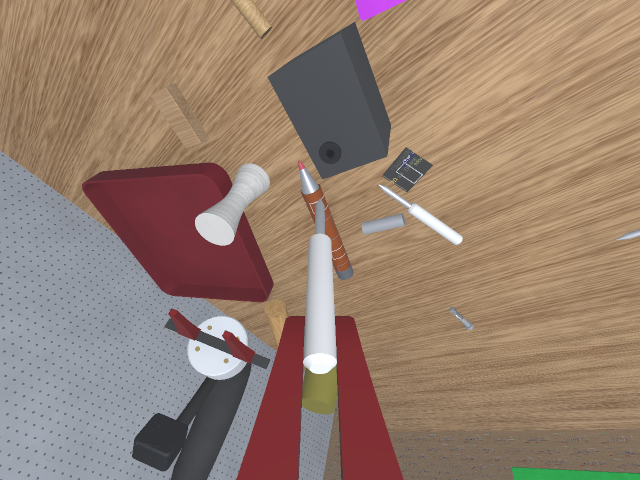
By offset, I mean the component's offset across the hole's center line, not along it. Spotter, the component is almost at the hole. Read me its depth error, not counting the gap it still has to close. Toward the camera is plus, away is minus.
-4.2 mm

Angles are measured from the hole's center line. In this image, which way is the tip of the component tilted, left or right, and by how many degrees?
Left, 11 degrees

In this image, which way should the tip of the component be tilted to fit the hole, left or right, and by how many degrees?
Right, 11 degrees

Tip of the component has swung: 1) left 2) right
1

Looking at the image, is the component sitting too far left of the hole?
No

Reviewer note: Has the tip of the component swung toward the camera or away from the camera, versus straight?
The tip has swung 7° away from the camera.
